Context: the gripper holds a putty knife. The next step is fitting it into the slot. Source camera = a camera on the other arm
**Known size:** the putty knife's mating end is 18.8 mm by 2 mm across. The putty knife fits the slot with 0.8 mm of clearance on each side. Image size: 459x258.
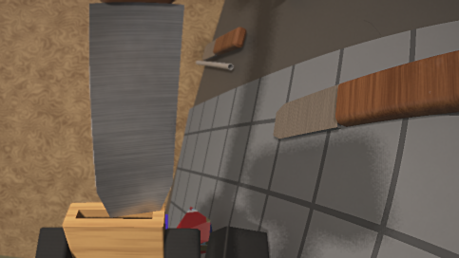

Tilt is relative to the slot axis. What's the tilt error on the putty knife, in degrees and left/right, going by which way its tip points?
4° left
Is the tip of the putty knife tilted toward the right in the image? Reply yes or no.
no
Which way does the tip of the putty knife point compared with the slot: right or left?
Left
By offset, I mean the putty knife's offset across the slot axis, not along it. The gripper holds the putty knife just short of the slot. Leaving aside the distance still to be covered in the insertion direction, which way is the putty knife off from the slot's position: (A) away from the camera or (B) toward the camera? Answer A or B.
B
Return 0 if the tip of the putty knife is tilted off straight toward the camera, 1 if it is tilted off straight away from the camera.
0
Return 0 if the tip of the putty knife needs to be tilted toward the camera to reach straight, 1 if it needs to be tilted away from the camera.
1
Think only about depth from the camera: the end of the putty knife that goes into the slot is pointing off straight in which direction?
Toward the camera
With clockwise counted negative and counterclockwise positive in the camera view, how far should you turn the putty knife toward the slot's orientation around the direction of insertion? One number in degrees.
-19°
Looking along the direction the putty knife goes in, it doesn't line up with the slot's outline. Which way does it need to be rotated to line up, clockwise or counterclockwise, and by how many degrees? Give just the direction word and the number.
clockwise 19
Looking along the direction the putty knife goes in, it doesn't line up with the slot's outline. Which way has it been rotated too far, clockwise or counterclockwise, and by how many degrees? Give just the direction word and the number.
counterclockwise 19
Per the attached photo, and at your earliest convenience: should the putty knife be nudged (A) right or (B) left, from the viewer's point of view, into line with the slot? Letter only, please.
B
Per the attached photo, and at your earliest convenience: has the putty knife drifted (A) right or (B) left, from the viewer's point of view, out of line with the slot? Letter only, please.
A
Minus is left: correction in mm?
-5.5 mm
